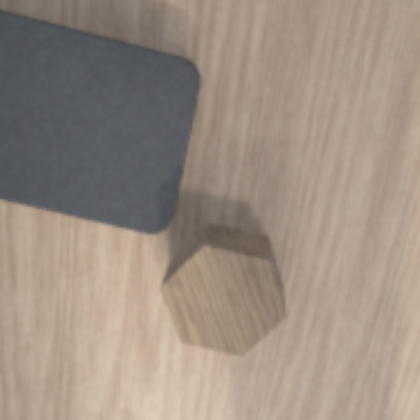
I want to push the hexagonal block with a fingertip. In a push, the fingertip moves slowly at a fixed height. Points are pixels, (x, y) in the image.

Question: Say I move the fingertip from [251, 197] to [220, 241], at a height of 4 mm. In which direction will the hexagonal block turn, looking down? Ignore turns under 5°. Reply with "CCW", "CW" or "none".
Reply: CCW
